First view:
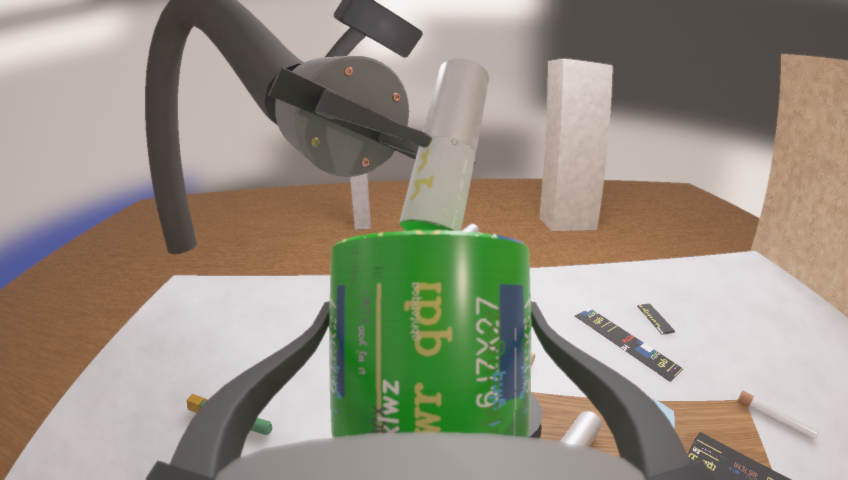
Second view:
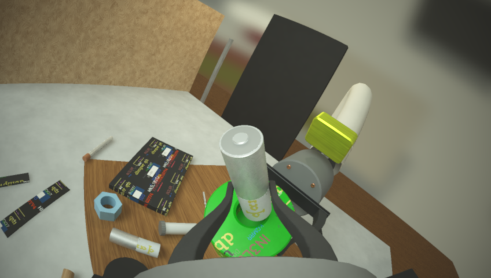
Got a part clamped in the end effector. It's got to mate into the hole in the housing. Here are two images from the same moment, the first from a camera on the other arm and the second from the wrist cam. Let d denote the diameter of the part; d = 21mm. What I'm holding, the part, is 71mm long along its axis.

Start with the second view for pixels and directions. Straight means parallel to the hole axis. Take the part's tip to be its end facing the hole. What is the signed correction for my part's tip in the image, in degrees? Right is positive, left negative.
-12.4°
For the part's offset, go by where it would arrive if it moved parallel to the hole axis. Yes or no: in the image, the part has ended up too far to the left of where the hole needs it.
No
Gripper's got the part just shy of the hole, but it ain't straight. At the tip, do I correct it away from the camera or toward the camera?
Away
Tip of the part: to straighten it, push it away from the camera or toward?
Away
